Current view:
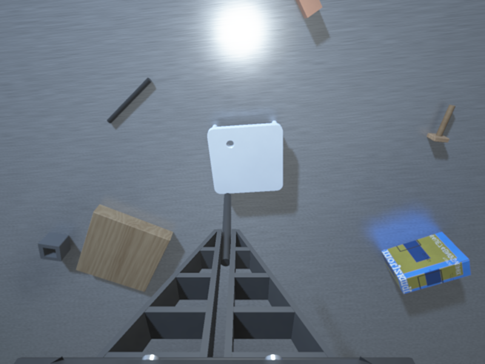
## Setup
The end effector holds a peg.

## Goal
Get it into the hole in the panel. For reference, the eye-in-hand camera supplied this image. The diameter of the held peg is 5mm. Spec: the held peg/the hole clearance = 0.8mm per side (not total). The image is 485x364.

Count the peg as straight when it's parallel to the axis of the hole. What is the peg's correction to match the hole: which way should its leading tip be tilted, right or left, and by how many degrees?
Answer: Right, 2 degrees
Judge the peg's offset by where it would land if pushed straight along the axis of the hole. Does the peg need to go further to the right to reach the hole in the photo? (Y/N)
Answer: N
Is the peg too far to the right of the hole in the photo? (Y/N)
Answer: Y
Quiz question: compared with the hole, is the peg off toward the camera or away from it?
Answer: Away from it
